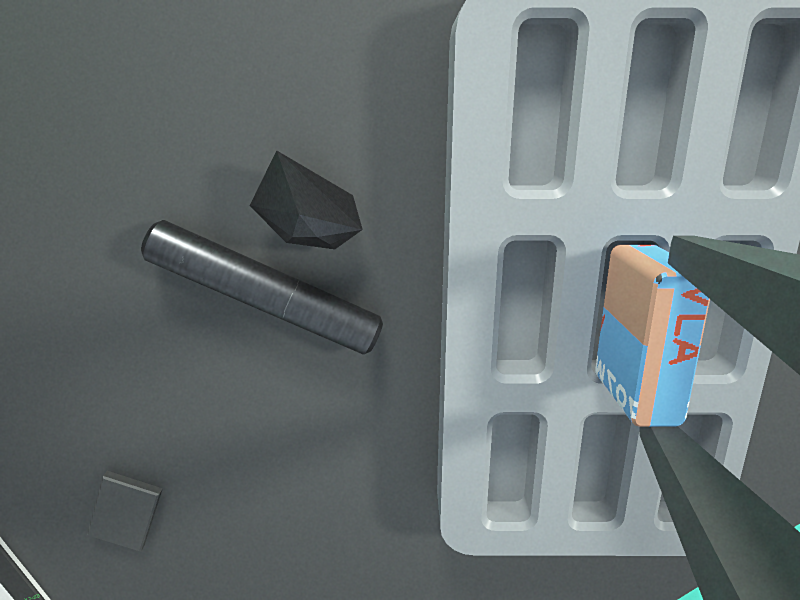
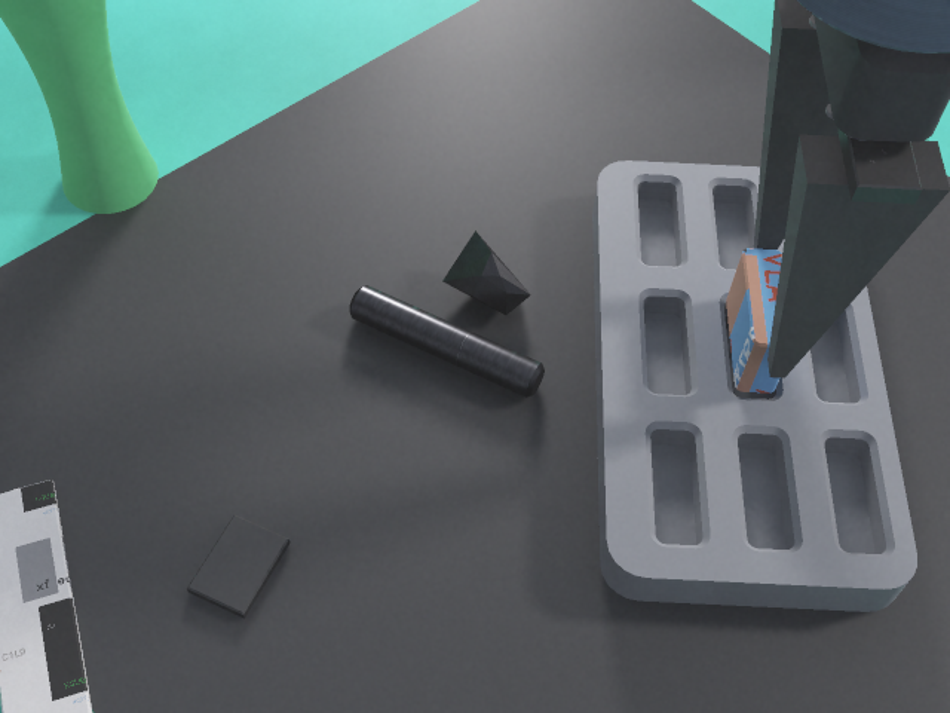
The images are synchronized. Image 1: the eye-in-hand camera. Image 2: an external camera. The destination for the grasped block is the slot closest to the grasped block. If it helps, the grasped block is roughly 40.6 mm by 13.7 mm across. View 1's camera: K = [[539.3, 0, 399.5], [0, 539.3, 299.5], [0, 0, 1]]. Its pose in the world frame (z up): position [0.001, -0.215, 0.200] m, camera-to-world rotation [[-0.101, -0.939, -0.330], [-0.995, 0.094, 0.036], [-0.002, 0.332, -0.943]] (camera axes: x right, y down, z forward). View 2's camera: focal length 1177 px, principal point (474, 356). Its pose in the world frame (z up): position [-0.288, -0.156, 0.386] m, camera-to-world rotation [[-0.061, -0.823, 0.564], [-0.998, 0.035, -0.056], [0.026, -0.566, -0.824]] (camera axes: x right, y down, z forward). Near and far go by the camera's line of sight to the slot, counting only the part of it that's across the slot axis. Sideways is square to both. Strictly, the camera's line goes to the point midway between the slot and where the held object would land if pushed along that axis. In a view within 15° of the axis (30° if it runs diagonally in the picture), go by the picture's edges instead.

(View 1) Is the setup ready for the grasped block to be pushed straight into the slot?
Yes. It's lined up and straight, so slide it straight in.
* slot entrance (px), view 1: (626, 313)
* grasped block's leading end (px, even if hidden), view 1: (625, 313)
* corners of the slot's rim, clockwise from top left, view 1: (610, 242), (664, 242), (641, 377), (592, 377)
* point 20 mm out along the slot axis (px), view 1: (657, 341)
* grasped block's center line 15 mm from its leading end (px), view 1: (648, 333)
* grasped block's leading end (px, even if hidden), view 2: (749, 344)
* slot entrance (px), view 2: (750, 344)
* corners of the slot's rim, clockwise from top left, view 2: (724, 296), (766, 298), (778, 396), (734, 394)
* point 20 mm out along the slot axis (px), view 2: (763, 310)
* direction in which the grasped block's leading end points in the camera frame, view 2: [-0.03, 0.57, 0.82]
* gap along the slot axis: 0.2 mm
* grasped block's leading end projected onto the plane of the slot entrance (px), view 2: (749, 344)
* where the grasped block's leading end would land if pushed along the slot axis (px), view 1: (625, 312)
